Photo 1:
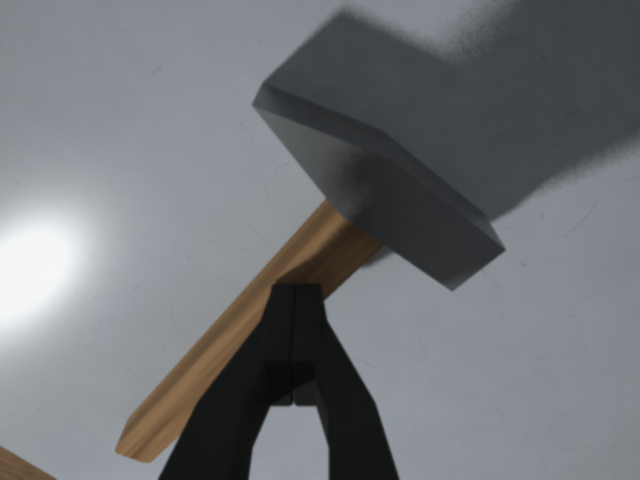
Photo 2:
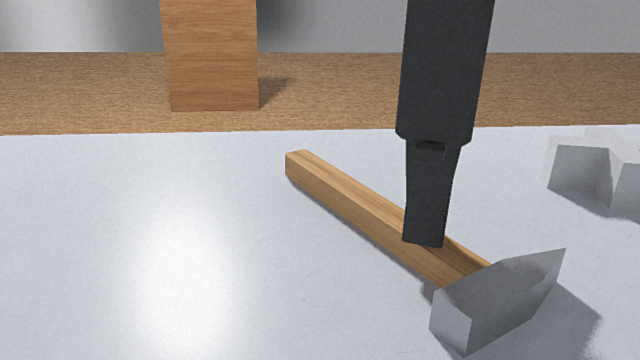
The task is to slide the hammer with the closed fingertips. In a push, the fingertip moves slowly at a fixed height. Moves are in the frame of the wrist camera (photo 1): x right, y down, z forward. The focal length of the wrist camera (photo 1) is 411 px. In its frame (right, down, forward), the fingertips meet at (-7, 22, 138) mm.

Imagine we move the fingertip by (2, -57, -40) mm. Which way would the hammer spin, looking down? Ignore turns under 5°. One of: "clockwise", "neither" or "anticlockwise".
clockwise

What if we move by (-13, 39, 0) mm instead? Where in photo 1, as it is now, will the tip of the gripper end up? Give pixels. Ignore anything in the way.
(258, 422)
